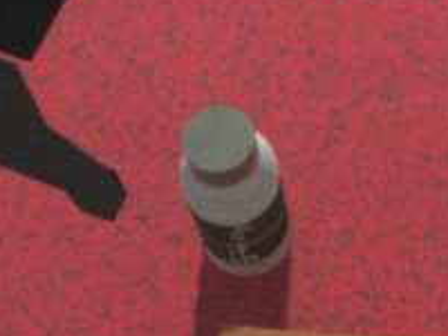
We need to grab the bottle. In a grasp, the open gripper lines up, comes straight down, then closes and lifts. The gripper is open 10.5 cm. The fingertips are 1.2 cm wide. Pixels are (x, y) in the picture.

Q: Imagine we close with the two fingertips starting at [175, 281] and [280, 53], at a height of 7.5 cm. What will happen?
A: It's held firmly, and lifts cleanly.
